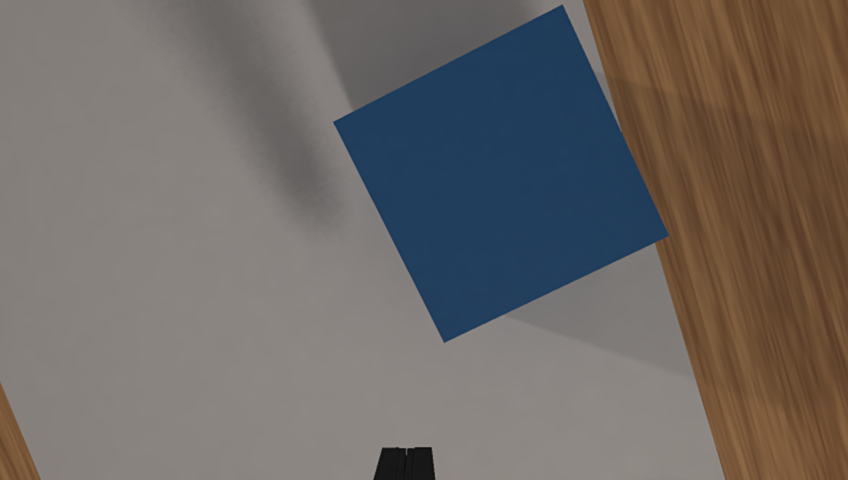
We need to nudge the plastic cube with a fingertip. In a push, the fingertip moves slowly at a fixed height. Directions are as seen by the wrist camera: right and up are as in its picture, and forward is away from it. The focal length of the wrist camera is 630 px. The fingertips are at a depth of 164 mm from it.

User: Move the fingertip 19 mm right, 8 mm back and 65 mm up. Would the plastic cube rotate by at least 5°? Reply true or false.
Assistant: false

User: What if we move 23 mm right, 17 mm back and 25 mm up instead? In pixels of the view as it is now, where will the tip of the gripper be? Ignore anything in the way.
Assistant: (503, 387)

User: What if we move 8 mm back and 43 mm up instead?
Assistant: (406, 305)

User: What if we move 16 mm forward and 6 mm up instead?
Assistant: (409, 427)

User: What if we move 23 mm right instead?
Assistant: (494, 467)

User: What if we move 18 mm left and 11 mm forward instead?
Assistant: (343, 452)
